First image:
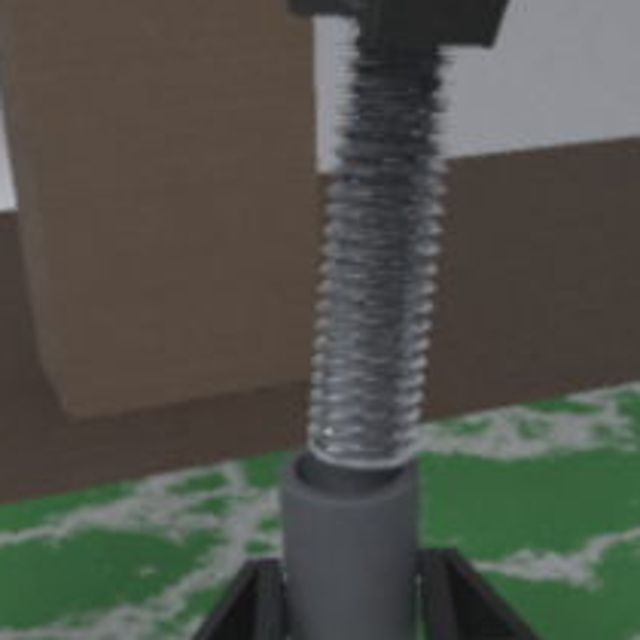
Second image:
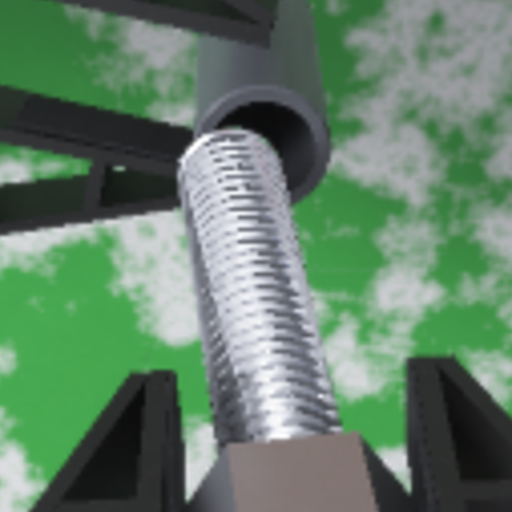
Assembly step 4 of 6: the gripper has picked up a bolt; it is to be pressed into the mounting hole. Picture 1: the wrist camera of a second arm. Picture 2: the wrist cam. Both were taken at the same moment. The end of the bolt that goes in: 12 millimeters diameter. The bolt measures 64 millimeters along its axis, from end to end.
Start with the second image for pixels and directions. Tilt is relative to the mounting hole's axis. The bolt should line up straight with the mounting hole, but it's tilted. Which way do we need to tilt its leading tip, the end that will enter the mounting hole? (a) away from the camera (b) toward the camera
a

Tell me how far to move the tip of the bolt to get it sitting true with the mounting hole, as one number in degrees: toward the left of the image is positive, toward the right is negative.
-6°

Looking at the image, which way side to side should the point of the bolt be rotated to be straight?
Right
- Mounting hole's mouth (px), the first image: (348, 467)
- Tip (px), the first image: (360, 451)
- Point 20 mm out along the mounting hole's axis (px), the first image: (343, 297)
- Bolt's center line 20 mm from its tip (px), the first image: (378, 266)
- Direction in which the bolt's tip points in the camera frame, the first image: [-0.06, 0.91, 0.41]
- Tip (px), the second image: (228, 169)
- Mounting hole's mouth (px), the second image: (262, 151)
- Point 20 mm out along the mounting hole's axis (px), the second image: (265, 232)
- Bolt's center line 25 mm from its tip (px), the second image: (254, 307)
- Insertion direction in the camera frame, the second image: [0.03, -0.52, 0.86]
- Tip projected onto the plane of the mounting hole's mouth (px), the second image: (228, 155)
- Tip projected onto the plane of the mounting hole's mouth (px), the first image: (360, 482)

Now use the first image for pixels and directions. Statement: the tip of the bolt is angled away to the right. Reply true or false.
false

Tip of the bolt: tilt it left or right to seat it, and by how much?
Right by 7°

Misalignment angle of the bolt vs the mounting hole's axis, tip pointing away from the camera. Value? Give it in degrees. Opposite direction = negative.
-8

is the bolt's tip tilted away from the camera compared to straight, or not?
no
